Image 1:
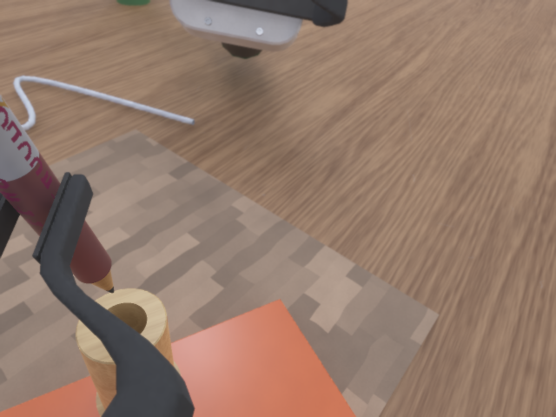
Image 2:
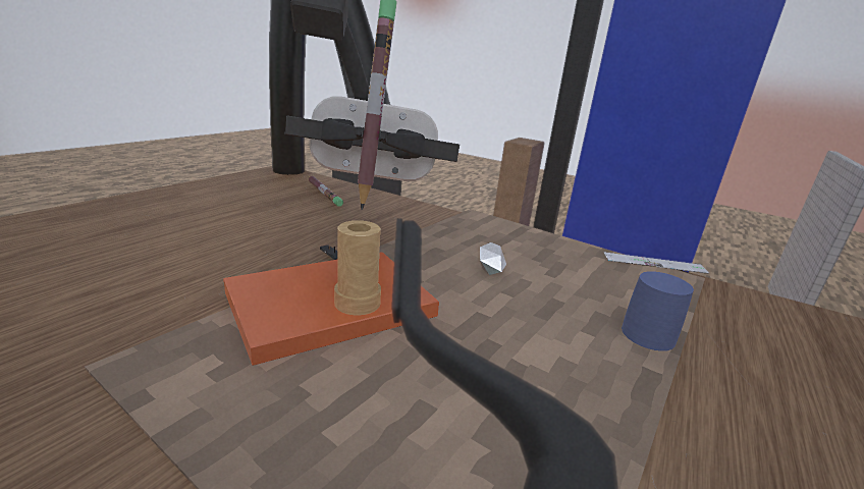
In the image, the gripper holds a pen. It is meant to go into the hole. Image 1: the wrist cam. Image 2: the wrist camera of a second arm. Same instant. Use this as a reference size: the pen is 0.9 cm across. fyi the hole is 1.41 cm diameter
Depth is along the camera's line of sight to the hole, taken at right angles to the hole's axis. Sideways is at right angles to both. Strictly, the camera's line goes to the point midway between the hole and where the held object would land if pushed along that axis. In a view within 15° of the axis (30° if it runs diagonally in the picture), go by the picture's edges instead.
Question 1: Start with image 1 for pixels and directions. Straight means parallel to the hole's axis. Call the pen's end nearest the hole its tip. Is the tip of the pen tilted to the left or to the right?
The tip is tilted to the right.
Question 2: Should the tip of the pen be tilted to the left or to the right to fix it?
The tip should be tilted to the left.
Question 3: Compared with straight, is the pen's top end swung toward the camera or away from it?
The top end is swung toward the camera.
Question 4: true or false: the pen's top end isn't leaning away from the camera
true
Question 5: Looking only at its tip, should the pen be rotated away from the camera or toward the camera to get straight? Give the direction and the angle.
Toward the camera, 10°
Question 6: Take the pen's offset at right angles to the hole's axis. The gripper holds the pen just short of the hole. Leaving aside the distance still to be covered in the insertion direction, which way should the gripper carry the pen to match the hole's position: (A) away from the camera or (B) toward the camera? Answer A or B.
B
